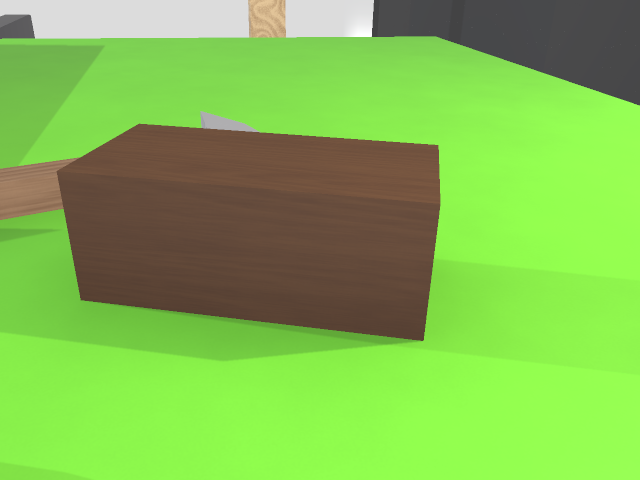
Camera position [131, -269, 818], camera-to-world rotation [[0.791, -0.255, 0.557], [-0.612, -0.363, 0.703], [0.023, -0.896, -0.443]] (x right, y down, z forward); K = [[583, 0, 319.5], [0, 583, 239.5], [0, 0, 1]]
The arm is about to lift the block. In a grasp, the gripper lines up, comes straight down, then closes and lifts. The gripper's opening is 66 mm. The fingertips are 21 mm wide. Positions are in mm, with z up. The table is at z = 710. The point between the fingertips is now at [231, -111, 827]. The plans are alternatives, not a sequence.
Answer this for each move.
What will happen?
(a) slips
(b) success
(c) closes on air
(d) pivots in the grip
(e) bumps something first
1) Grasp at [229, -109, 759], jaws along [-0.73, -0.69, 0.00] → c
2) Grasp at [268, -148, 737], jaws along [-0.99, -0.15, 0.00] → e
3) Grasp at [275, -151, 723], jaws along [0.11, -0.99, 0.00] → e
